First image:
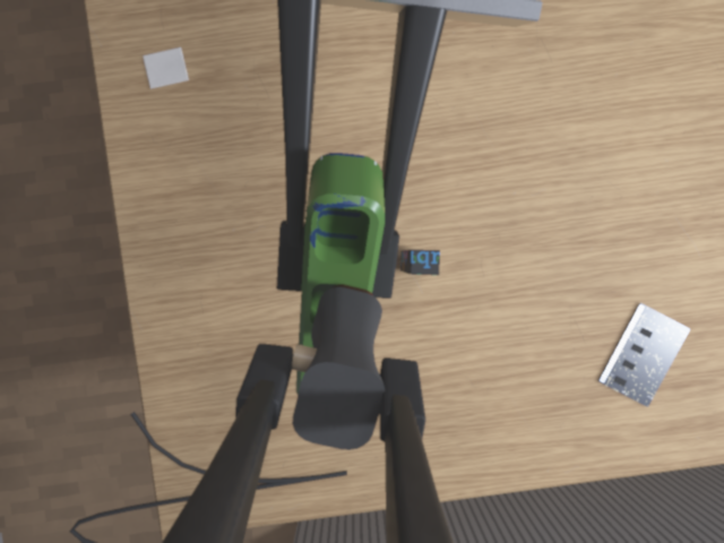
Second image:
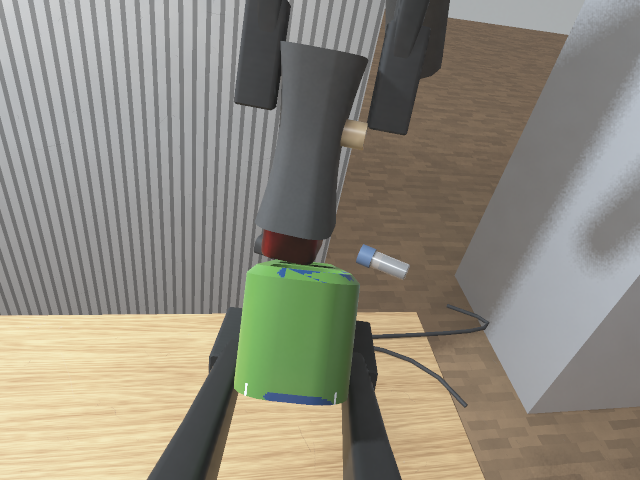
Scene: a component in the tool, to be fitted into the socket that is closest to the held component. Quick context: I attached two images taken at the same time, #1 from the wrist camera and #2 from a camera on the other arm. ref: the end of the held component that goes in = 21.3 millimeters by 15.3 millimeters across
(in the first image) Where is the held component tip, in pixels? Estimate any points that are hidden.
(347, 312)
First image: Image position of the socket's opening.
(333, 306)
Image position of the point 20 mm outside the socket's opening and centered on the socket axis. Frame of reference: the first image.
(331, 351)
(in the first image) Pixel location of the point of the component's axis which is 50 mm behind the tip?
(339, 397)
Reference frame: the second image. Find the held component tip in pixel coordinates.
(292, 249)
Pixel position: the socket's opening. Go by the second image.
(307, 264)
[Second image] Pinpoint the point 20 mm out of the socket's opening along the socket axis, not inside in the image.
(314, 197)
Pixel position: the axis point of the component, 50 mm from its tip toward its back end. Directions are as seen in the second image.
(323, 69)
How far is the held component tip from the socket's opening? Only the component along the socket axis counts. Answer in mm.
4.0 mm
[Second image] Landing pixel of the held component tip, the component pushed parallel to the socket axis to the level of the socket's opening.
(290, 263)
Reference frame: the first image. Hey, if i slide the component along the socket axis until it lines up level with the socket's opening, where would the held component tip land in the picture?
(347, 304)
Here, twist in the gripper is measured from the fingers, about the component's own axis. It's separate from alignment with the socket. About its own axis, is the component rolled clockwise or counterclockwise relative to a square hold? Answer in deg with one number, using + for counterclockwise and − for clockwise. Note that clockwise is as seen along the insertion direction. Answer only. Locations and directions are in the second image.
-7
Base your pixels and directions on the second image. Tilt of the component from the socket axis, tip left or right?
left
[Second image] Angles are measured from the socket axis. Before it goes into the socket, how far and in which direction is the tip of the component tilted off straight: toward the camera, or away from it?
20° away from the camera
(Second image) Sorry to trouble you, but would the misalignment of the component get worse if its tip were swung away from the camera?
Yes
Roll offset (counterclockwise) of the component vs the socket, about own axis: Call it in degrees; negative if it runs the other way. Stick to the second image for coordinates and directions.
-7
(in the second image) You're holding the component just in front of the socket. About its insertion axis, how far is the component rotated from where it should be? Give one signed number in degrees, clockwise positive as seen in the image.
+7°
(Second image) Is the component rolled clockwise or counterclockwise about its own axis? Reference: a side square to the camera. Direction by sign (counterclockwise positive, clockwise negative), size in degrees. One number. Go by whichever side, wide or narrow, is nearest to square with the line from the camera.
-9
